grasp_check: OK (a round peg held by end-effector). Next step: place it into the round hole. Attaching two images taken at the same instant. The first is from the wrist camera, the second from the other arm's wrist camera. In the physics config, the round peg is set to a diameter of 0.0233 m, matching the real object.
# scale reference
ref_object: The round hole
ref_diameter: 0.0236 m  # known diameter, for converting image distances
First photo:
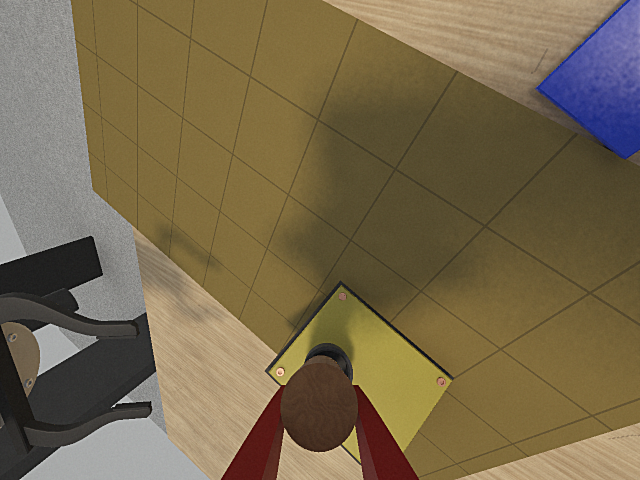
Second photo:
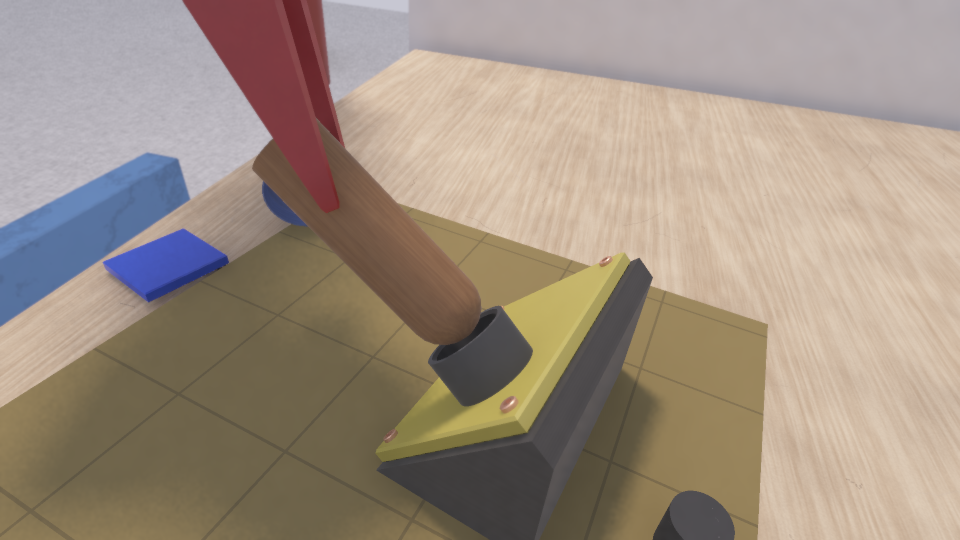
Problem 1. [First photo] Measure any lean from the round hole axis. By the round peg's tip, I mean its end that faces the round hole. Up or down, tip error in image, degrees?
Down 7°

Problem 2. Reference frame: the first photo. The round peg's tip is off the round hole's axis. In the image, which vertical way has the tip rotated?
Down

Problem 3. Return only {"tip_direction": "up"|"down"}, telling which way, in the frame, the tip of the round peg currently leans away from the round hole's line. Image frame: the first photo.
{"tip_direction": "down"}

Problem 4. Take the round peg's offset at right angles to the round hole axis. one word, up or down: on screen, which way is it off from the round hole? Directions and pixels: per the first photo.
down

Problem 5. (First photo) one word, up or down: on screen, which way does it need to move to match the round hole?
up

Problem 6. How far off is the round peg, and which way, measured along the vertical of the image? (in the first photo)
2 mm toward the bottom

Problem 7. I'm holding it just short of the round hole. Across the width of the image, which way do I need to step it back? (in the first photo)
To the right.

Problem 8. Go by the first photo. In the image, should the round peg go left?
No

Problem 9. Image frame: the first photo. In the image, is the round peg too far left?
Yes
